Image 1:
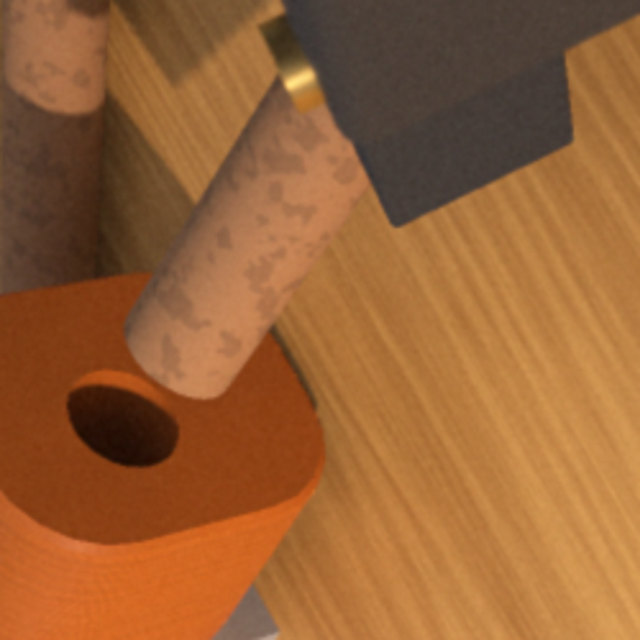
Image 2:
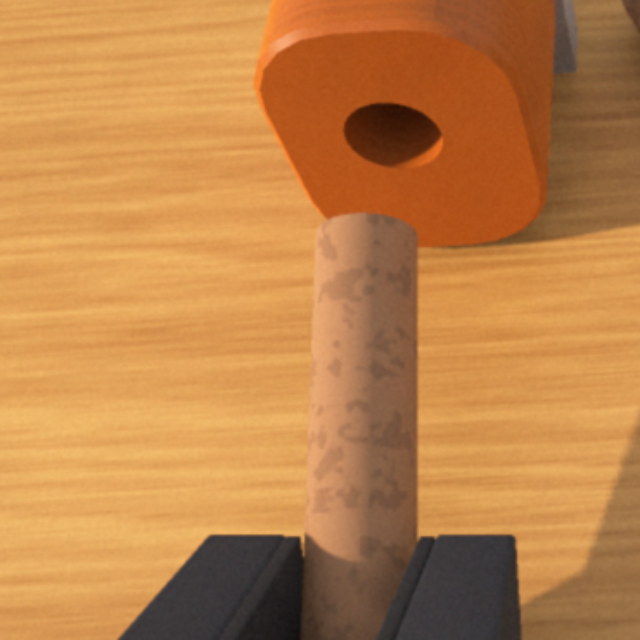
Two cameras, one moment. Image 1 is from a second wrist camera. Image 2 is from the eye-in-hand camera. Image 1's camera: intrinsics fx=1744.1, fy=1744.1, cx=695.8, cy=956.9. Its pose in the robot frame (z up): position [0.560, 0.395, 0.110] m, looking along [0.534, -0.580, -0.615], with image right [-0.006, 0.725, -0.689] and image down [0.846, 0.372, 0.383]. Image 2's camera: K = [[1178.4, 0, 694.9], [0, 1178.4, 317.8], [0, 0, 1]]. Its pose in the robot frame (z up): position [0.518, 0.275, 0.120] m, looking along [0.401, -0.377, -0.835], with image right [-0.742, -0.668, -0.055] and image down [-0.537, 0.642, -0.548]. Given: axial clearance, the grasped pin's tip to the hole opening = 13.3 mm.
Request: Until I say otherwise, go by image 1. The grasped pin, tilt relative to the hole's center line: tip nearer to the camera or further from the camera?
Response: Nearer
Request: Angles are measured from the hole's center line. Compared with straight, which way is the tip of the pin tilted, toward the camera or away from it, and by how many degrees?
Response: Toward the camera, 10°
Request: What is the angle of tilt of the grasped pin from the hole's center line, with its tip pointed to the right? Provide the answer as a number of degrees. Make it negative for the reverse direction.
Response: -5
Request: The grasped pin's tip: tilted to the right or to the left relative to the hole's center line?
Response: Left
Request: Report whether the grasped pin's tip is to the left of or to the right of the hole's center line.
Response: Right
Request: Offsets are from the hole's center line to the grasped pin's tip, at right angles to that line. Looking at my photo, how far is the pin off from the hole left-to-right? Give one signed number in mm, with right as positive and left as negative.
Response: +1.7 mm
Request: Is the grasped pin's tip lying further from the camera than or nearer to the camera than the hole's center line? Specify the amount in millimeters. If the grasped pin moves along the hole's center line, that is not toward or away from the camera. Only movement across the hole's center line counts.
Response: Nearer, 0.4 mm
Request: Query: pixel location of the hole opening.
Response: [123, 418]
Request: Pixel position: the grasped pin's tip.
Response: [178, 351]
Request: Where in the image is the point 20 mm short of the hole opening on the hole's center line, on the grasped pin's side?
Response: [184, 293]
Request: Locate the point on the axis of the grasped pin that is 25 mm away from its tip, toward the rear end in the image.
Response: [307, 156]
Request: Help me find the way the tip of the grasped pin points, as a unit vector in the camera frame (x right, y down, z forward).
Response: [-0.63, 0.42, 0.65]
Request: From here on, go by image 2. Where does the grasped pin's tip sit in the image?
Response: [367, 236]
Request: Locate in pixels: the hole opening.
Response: [393, 136]
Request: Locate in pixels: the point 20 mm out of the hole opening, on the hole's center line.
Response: [372, 282]
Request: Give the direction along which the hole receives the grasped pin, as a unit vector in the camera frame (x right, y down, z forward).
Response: [-0.03, -0.83, 0.55]
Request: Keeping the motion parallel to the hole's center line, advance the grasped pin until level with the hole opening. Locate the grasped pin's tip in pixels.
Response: [381, 142]
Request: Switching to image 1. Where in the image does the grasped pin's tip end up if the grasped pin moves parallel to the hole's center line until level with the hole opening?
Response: [139, 431]
